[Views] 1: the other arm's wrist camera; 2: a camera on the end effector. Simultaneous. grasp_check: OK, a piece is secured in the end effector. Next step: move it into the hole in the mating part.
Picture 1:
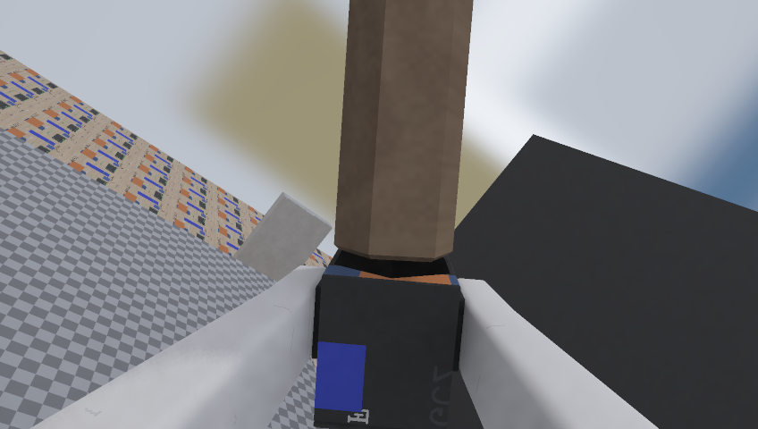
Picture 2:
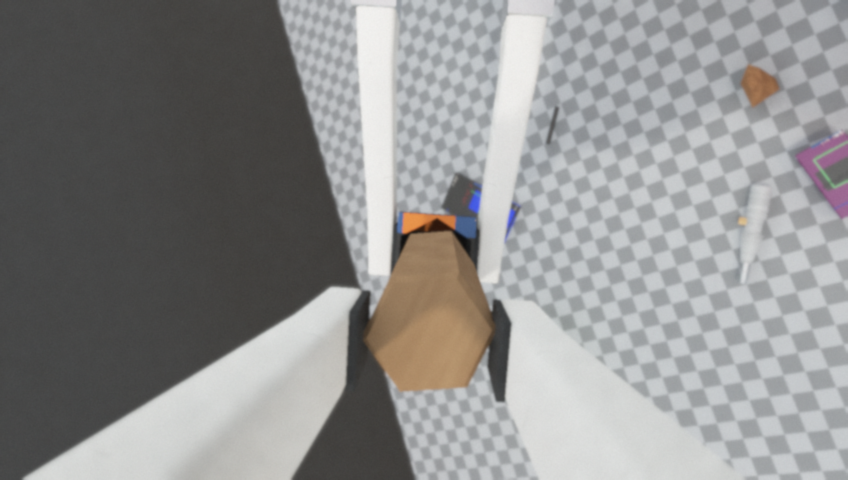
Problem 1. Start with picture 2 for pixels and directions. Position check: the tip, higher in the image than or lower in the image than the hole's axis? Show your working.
Tip at [433, 266], hole at [434, 258]
Gap along the axis ≈ 1.6 mm
Pushed straight in, it lands at [433, 266]
Its miss has a component of 8.0 px toward the bottom of the picture
Scale that way ≈ 2.55 px/mm
Offset = 8.0 / 2.55 = 3.1 mm
Answer: lower
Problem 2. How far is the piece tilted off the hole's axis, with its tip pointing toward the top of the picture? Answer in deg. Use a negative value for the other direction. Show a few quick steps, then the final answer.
Tip at [433, 266]
50 mm back along its center line: [431, 296]
If it were straight, that would be at [431, 283]
The difference has a component of 12.6 px toward the bottom of the picture
At about 3.36 px/mm, that's 12.6 / 3.36 = 3.8 mm
Its tail end leans asin(3.8 / 50) = 4° that way, so its tip points toward the top of the picture
Answer: 4
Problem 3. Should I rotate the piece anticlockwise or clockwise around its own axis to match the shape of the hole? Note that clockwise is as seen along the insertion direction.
anticlockwise
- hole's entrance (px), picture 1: [392, 260]
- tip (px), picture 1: [393, 252]
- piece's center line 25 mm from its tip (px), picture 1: [400, 155]
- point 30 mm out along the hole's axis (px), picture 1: [401, 142]
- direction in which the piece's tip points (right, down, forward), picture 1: [-0.07, 0.99, 0.08]
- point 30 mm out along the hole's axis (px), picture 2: [433, 266]
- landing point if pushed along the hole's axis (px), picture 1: [393, 257]
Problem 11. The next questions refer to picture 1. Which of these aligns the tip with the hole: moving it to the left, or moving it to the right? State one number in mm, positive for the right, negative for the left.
-0.1
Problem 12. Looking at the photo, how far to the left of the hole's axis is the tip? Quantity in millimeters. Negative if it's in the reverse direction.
-0.1
